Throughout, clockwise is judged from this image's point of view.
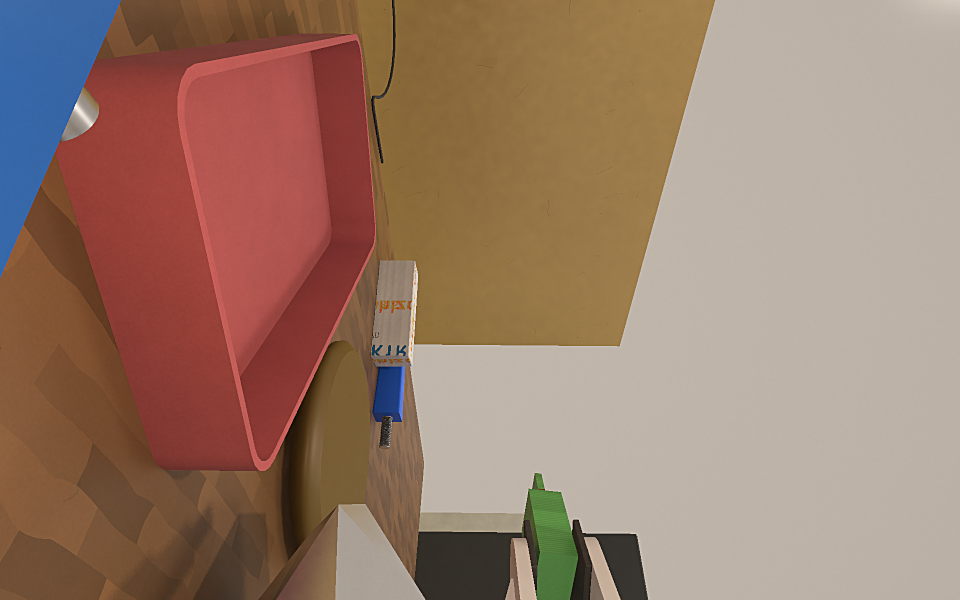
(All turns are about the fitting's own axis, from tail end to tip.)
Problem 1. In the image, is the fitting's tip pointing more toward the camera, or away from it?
Away
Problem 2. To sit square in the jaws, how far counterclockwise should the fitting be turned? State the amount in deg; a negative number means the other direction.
7
